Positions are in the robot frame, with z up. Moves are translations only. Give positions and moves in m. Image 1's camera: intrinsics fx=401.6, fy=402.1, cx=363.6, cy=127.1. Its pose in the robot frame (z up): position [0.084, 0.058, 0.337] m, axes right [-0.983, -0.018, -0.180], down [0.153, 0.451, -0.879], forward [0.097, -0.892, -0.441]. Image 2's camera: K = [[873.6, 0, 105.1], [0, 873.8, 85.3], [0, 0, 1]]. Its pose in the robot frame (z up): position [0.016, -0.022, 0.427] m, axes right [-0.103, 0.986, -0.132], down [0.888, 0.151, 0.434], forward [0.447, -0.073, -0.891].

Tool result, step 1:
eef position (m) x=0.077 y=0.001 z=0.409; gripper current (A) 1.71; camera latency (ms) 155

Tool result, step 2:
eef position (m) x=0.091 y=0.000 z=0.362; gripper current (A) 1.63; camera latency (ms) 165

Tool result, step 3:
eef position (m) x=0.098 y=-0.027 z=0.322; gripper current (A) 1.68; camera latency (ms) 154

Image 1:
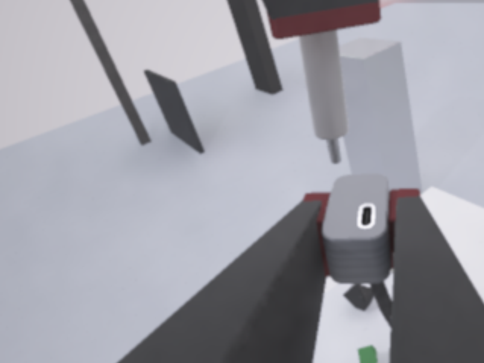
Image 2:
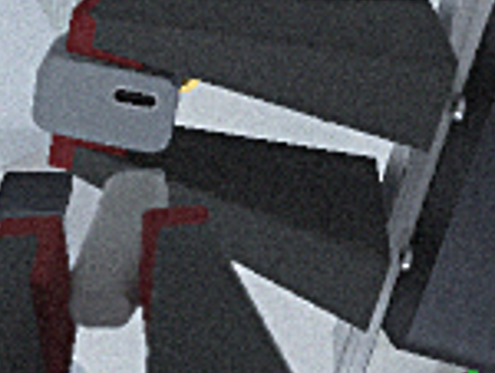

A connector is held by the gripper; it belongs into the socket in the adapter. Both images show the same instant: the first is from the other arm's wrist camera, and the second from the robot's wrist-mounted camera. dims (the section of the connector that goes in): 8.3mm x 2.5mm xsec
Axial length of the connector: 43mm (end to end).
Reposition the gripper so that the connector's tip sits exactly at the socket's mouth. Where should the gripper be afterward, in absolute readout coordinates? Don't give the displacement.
x=0.094 y=-0.031 z=0.300
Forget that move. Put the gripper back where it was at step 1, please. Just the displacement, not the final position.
x=-0.021 y=0.028 z=0.087
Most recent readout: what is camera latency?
154 ms
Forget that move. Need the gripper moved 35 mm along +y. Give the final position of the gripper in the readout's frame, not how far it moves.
x=0.098 y=0.008 z=0.322
